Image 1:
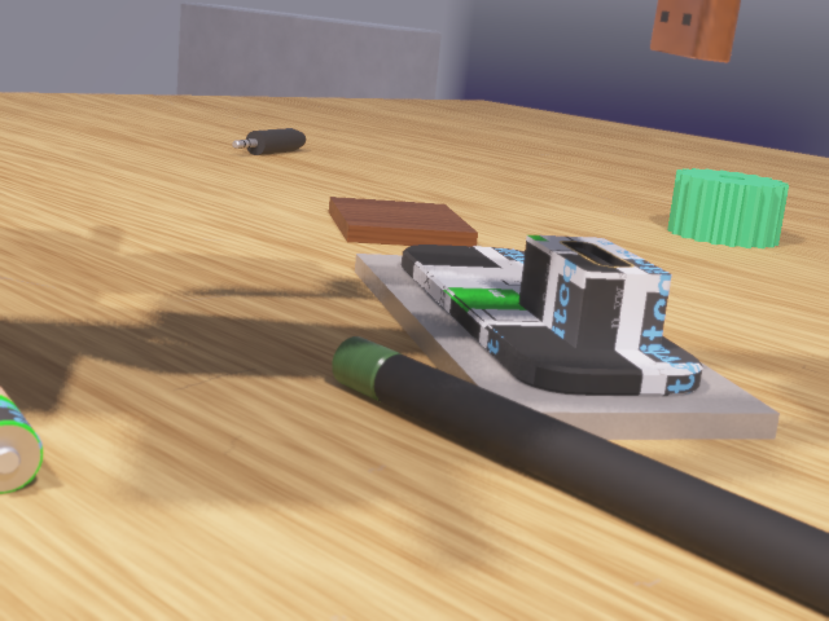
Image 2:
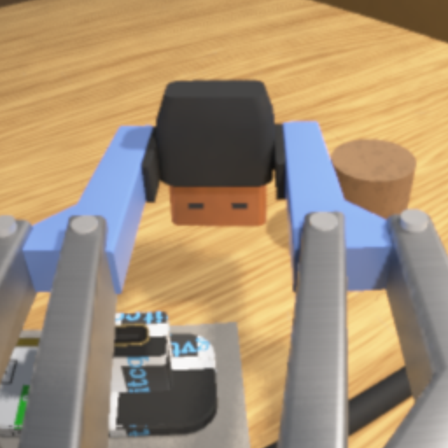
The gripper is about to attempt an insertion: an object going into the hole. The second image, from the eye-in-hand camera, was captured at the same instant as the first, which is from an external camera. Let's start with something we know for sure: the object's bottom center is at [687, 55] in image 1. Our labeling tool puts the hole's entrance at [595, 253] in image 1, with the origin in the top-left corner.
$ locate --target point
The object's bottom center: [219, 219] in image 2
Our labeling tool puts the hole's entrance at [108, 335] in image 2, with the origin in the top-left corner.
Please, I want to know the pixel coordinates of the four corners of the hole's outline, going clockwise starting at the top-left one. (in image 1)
[558, 240], [589, 242], [635, 267], [601, 266]
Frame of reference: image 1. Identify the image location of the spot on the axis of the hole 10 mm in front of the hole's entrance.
[602, 204]
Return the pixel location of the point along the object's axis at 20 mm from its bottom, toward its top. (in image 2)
[216, 142]
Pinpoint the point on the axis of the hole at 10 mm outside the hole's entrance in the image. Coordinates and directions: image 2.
[101, 309]
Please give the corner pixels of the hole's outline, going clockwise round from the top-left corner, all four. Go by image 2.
[70, 327], [148, 325], [147, 342], [67, 345]
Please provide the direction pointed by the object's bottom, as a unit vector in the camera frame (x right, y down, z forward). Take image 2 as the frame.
[0.00, 0.89, 0.46]
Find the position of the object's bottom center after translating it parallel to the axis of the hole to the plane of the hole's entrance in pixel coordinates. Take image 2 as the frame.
[226, 339]
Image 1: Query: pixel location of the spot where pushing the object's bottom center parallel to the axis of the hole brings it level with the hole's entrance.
[651, 295]
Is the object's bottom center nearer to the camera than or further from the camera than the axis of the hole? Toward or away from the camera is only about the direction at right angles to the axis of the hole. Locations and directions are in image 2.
nearer
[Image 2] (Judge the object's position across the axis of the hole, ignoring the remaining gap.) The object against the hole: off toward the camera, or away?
toward the camera
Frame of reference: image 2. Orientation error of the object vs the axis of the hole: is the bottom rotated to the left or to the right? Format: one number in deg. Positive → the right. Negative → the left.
-1
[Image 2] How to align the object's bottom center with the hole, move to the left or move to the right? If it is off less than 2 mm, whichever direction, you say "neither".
left
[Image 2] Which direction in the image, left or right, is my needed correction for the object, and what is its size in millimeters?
Left, 32.5 mm
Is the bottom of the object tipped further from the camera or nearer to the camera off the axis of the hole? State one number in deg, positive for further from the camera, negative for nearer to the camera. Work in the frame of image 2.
-1
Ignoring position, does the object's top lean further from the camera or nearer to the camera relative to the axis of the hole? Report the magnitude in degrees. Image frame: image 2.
1° further
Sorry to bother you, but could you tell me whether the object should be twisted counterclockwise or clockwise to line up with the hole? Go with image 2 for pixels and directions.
Counterclockwise
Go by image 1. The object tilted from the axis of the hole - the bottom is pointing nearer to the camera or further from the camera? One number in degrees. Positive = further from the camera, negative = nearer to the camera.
0
